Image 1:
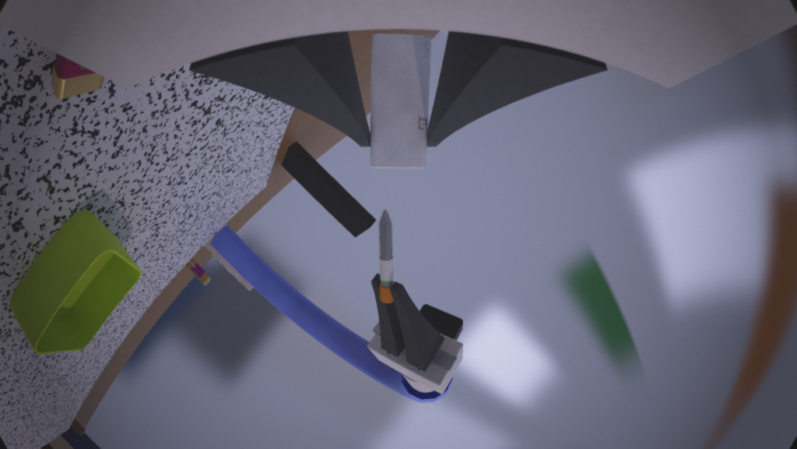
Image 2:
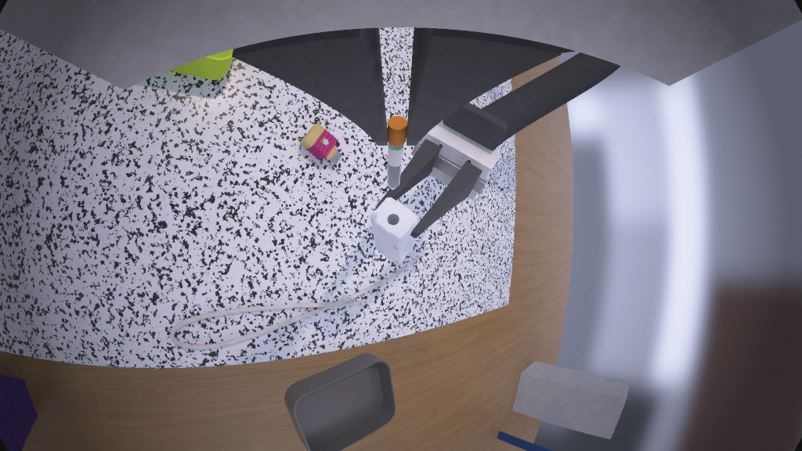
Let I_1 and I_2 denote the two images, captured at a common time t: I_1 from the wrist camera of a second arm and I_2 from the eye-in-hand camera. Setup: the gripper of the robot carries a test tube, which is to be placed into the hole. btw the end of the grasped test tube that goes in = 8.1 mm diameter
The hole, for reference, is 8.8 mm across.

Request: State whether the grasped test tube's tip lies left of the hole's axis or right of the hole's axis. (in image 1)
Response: left
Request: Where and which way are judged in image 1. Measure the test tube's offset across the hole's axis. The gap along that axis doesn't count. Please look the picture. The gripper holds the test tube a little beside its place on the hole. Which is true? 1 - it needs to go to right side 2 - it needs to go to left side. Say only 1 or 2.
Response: 1
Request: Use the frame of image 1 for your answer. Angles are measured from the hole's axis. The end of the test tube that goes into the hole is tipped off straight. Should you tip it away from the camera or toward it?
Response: toward
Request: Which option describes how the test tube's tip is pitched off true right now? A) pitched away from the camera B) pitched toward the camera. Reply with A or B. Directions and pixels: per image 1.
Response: A
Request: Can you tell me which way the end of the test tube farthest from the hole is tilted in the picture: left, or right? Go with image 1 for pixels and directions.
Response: Right
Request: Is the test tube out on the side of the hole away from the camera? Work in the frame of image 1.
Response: No
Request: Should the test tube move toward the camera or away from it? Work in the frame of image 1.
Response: away
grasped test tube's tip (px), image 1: (385, 209)
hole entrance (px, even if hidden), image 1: (398, 163)
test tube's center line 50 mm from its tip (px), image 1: (387, 285)
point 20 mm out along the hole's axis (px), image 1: (397, 197)
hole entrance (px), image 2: (393, 219)
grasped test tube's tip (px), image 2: (392, 188)
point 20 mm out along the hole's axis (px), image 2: (393, 206)
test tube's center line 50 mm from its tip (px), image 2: (396, 137)
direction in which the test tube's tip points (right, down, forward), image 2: [-0.06, 0.41, 0.91]
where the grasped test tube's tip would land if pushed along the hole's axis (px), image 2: (392, 205)
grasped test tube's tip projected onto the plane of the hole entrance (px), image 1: (385, 166)
